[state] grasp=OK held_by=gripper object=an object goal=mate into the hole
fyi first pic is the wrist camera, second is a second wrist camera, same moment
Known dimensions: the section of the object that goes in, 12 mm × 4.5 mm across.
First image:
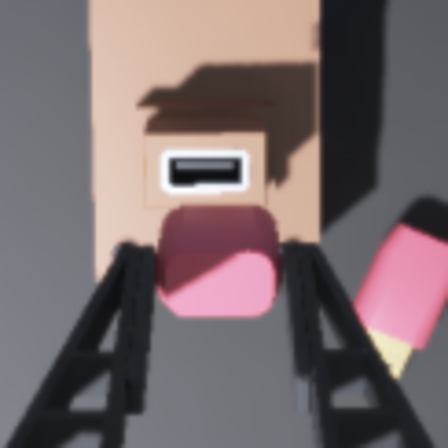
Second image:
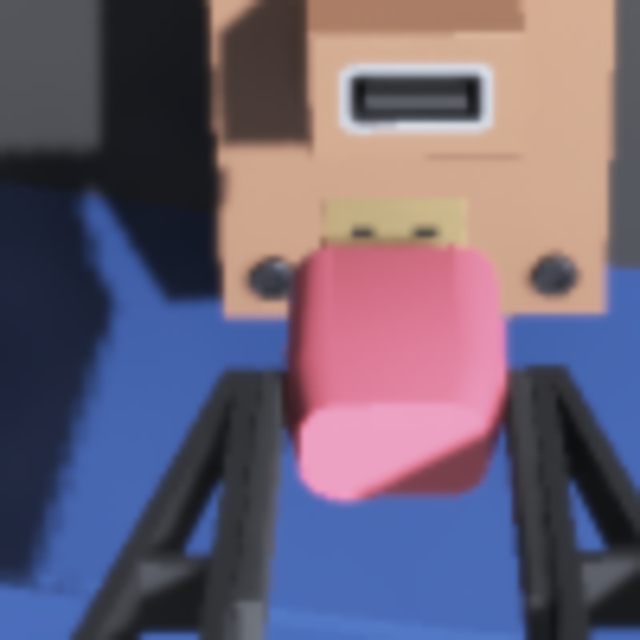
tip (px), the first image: (218, 217)
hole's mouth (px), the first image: (205, 171)
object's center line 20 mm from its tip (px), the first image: (219, 255)
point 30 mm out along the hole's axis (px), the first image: (203, 216)
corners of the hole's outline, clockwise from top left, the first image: (167, 156), (242, 155), (242, 185), (167, 186)
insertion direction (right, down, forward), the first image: [0.08, -0.07, 0.99]
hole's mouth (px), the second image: (416, 98)
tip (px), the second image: (393, 220)
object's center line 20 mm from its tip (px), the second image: (394, 350)
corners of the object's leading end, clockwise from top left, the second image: (323, 198), (463, 196), (463, 241), (324, 243)
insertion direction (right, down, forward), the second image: [0.07, -0.38, 0.92]
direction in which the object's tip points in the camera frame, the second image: [0.07, -0.38, 0.92]
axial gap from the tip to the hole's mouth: 25.1 mm
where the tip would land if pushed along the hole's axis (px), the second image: (392, 84)
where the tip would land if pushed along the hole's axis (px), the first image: (218, 179)

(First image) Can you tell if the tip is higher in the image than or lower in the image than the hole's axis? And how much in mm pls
1.5 mm lower

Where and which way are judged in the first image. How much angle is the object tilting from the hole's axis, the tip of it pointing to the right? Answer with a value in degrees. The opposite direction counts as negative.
0.0

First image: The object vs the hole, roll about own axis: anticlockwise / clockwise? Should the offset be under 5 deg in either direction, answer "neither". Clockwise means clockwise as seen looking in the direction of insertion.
neither

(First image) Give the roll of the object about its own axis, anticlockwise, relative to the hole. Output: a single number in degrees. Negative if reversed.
0.0

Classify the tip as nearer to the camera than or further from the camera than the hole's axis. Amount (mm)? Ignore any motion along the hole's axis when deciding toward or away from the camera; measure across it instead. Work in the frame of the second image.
1.5 mm nearer
